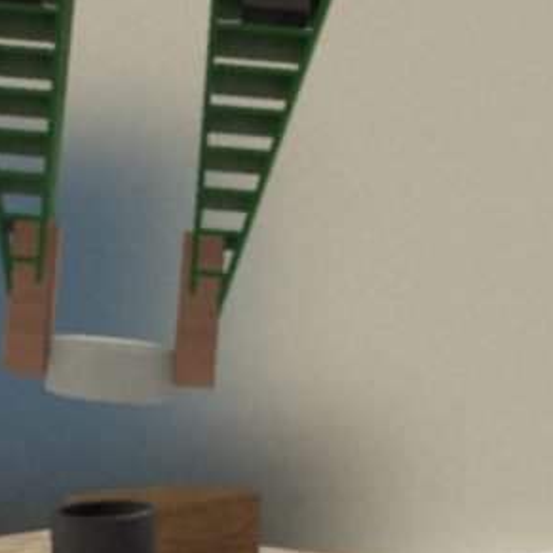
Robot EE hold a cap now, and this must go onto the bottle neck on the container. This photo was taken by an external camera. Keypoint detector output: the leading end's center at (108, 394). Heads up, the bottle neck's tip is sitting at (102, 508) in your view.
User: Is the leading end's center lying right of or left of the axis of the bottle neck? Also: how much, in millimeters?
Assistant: right, 2.8 mm
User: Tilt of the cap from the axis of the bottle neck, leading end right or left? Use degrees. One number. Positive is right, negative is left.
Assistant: -9
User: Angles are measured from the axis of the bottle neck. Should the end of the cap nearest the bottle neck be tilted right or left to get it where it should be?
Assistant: right
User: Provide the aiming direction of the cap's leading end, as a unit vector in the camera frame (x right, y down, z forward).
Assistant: [-0.12, 0.99, 0.08]
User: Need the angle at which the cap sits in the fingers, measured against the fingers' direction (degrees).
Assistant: 13 degrees
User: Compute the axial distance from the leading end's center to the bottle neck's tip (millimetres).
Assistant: 29.8 mm
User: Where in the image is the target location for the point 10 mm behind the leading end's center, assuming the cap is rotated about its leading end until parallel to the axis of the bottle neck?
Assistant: (106, 355)
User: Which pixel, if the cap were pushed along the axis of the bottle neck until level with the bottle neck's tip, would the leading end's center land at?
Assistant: (113, 508)
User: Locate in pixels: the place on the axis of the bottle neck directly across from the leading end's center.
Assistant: (96, 394)
